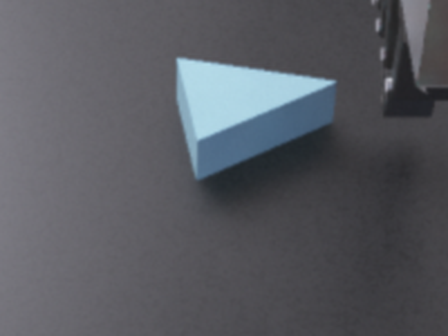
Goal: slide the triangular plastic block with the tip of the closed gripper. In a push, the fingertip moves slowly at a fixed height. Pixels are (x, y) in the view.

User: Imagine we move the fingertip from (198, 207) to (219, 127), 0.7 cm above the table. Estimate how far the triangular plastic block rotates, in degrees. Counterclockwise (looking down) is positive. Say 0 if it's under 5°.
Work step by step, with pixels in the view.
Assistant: In the view, it goes mostly up.
The center of mass is at (236, 112). Projected to the push's height, it's at (236, 119).
The push's line passes left of the center of mass.
Pushing up, left of the center of mass, turns it clockwise.
Answer: -33
